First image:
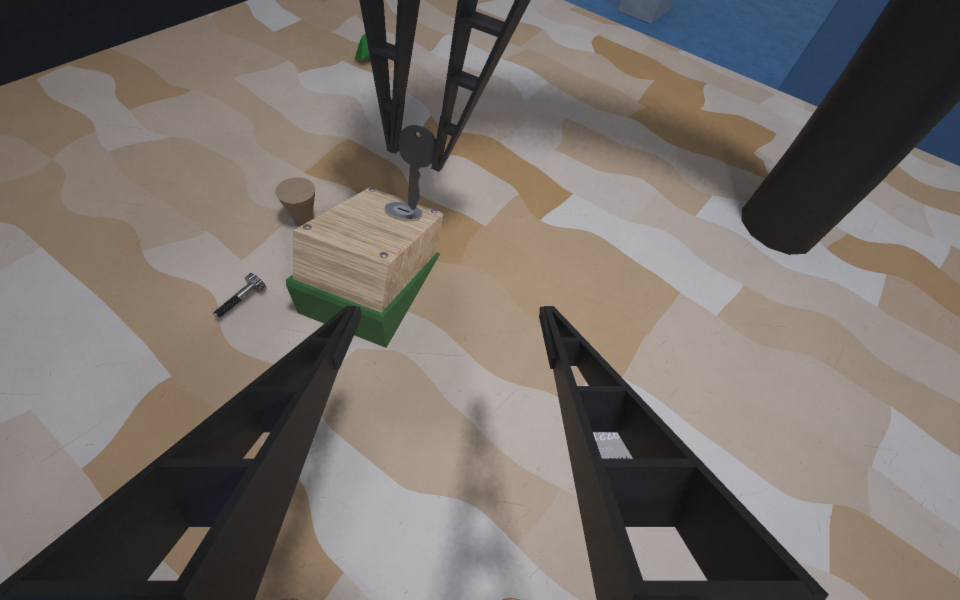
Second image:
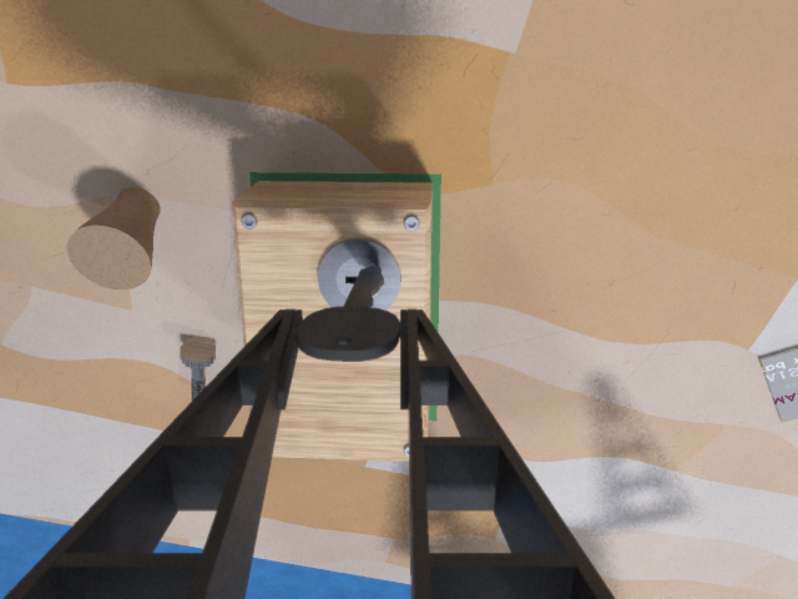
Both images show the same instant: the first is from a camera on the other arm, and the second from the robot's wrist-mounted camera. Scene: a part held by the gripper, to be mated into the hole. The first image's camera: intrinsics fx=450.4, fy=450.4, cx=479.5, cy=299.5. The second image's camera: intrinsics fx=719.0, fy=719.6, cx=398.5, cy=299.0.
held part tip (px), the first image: (413, 209)
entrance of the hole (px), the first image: (403, 210)
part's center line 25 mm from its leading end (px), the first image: (415, 174)
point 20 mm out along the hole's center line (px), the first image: (407, 182)
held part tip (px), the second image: (376, 269)
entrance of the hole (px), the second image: (359, 280)
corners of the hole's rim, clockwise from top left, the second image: (345, 276), (373, 276), (373, 283), (345, 283)
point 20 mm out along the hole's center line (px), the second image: (351, 302)
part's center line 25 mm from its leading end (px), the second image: (361, 302)
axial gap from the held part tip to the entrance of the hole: 1 mm
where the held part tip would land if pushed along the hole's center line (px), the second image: (376, 267)
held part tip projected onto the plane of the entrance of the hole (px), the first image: (413, 210)
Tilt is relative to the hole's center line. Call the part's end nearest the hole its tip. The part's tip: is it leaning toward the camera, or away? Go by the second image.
toward
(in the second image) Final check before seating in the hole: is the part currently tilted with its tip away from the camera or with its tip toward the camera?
It is tilted with its tip 5° toward the camera.
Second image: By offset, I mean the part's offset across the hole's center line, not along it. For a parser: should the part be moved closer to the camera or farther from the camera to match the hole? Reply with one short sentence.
It should be moved farther from the camera.
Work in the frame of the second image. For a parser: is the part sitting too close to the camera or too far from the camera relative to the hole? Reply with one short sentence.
It is too close to the camera.
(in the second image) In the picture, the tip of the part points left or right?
right
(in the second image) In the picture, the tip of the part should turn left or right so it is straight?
left
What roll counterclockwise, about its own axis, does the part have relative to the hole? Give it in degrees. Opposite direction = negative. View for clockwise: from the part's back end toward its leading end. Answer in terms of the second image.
0
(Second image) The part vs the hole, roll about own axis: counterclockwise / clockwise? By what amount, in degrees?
0°
